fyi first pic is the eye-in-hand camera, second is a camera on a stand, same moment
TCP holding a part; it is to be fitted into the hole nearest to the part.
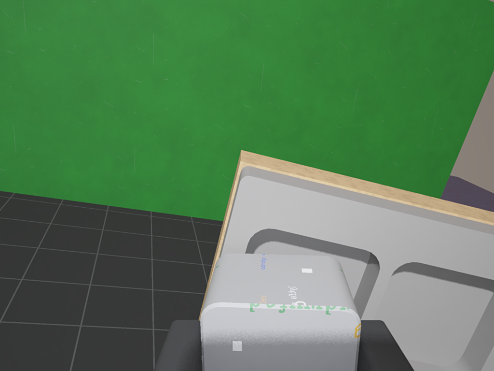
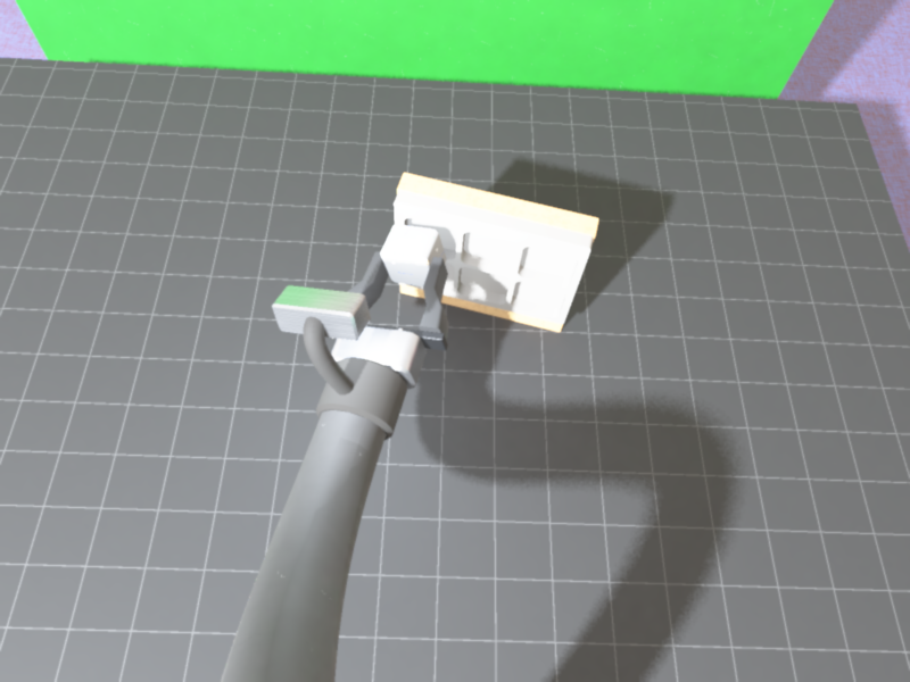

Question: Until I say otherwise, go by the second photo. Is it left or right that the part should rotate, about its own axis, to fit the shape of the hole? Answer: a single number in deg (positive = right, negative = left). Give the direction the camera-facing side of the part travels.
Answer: 14

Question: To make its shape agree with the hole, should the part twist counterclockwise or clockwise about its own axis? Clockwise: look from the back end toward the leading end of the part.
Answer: Clockwise

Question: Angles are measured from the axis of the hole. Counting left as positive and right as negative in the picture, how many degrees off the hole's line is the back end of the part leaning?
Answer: 3°

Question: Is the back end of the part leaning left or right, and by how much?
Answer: Left, 3°

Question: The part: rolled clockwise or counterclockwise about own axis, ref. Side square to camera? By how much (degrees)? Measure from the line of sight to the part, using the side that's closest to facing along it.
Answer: Counterclockwise, 28°

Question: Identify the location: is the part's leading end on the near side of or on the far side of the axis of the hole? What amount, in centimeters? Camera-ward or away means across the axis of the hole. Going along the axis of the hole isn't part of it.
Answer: Far side, 0.6 cm

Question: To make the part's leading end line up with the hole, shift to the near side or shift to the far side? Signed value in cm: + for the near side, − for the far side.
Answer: 0.6

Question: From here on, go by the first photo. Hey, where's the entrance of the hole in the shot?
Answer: (300, 298)

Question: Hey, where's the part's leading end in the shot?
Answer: (277, 309)

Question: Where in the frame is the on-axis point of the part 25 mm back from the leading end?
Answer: (278, 360)

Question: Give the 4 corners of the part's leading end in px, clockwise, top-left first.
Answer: (217, 254), (340, 257), (332, 360), (219, 355)

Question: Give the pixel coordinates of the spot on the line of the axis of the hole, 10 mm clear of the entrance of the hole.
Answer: (304, 315)

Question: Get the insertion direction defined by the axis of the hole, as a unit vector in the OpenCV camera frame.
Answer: [0.00, -0.30, 0.95]

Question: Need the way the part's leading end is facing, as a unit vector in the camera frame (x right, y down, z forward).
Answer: [0.06, -0.28, 0.96]

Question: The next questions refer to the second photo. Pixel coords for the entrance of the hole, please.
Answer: (430, 239)

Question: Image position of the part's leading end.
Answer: (420, 242)

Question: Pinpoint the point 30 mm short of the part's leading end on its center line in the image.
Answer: (408, 270)

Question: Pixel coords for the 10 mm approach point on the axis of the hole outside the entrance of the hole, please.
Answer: (427, 248)

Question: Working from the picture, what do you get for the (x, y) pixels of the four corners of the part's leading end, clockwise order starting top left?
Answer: (393, 224), (437, 230), (446, 261), (404, 255)

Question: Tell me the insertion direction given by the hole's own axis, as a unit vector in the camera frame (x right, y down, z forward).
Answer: [0.25, -0.84, 0.48]

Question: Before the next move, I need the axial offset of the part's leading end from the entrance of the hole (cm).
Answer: 0.3 cm

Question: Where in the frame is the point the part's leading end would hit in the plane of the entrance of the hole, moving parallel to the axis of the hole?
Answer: (421, 240)

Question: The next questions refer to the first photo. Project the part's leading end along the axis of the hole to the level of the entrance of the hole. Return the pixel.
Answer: (276, 303)
